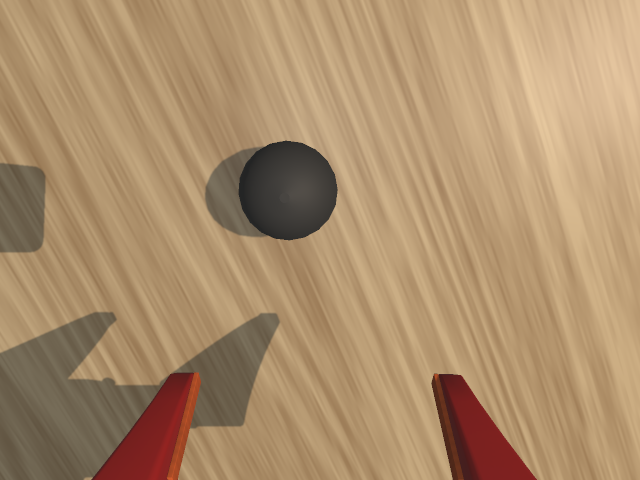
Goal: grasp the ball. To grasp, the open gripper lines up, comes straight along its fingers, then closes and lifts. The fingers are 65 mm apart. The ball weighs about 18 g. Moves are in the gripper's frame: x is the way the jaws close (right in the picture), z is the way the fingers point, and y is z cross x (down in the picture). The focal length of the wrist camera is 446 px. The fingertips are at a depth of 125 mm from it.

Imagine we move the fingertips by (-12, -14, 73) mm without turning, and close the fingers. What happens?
It's held firmly, and lifts cleanly.

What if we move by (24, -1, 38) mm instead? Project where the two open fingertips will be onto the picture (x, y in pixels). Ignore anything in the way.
(291, 279) and (479, 281)

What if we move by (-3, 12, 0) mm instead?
(196, 400) and (415, 401)

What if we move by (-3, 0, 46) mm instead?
(217, 267) and (398, 269)

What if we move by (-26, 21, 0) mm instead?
(127, 416) and (338, 417)
